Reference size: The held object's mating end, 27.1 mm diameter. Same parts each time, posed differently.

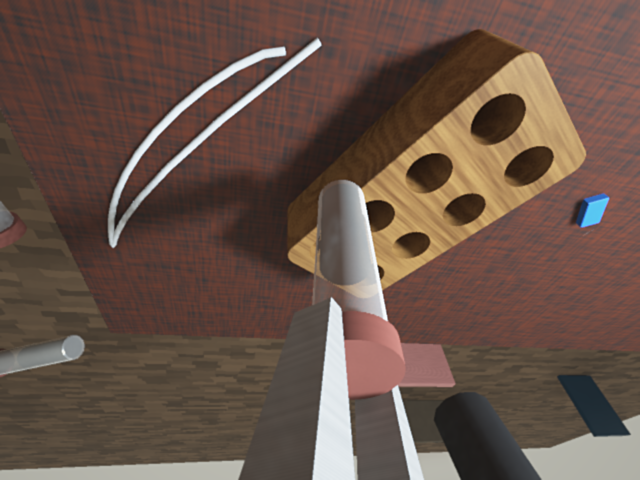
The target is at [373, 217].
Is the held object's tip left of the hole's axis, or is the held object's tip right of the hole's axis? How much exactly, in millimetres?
Left, 17 mm
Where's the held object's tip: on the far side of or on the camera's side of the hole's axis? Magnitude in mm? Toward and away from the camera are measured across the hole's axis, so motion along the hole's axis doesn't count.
Camera's side, 22 mm
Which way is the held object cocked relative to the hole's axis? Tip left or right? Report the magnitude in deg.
Right, 3°
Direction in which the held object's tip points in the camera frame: [0.03, -0.58, 0.81]

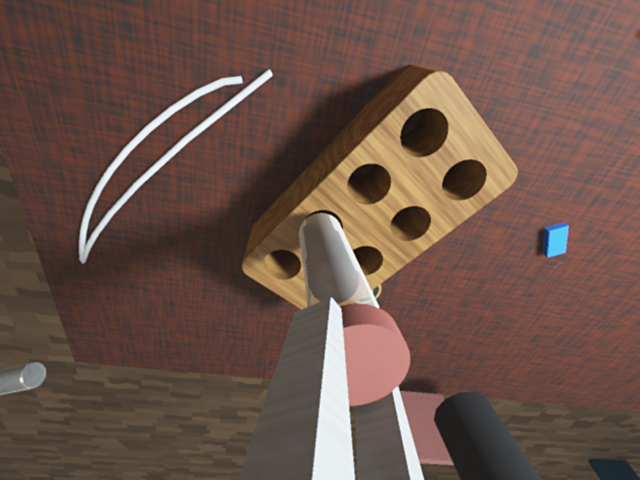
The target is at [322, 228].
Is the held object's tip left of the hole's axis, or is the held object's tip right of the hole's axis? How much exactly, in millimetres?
Left, 2 mm
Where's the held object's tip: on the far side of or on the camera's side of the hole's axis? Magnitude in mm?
Camera's side, 3 mm
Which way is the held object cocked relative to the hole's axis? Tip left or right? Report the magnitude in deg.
Left, 5°
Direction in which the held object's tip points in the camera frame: [-0.10, -0.39, 0.92]

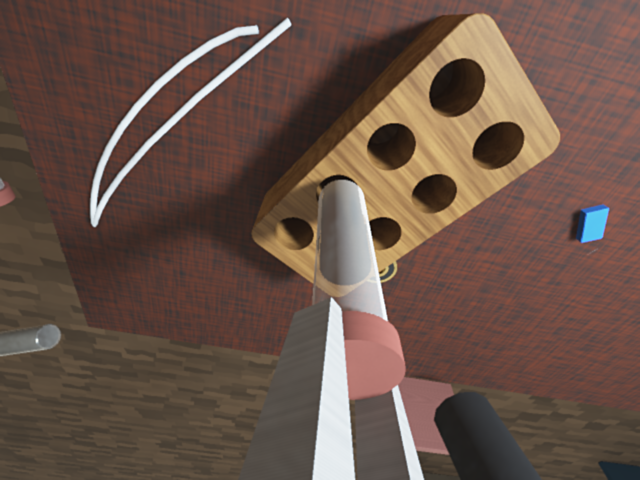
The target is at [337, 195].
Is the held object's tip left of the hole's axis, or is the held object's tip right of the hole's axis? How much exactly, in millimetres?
Right, 2 mm
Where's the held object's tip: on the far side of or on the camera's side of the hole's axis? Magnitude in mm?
Camera's side, 1 mm
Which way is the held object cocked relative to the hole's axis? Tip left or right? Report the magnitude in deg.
0°
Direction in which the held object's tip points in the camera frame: [0.03, -0.58, 0.81]

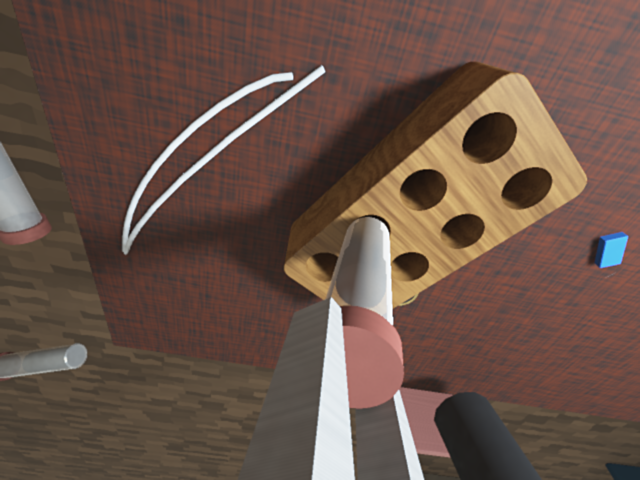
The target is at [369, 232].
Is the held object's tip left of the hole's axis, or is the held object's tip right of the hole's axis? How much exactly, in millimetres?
Left, 2 mm
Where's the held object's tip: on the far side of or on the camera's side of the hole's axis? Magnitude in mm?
Camera's side, 1 mm
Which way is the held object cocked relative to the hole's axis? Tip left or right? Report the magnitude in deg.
Right, 6°
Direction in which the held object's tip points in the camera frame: [0.19, -0.37, 0.91]

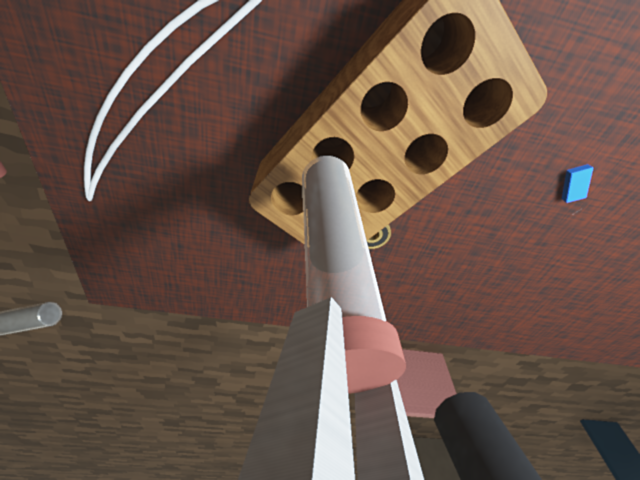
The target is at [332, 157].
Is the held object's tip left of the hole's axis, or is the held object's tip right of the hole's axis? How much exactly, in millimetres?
Left, 5 mm
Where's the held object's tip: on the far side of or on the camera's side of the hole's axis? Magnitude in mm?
Camera's side, 2 mm
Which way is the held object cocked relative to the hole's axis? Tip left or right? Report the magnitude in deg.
Left, 3°
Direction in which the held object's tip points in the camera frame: [-0.06, -0.69, 0.72]

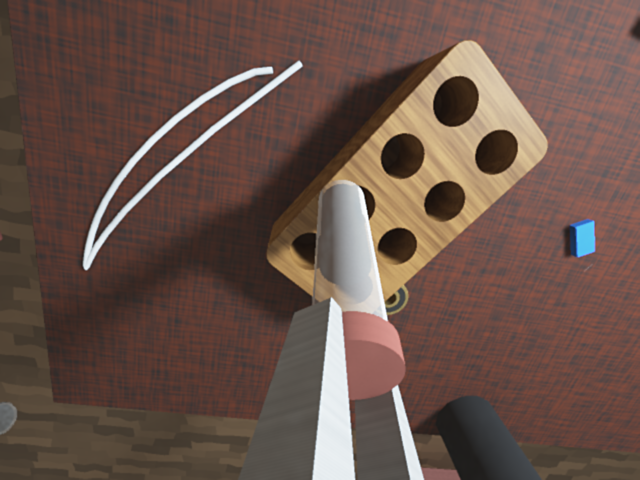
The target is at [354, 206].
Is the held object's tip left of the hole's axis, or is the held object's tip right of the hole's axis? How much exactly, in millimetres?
Left, 10 mm
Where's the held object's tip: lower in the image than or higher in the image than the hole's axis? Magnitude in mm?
Higher, 7 mm
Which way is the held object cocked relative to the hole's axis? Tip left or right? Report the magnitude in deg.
Right, 5°
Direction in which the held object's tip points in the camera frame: [0.03, -0.58, 0.81]
